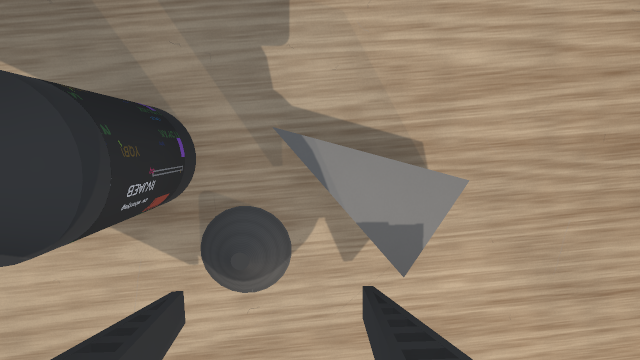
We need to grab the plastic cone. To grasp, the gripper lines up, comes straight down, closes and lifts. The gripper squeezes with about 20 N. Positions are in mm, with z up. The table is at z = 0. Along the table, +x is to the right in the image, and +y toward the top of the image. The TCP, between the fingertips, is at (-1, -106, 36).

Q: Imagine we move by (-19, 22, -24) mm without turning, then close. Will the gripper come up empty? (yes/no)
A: yes

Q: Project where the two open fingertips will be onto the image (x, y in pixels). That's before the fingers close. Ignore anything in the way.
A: (164, 243) and (319, 240)
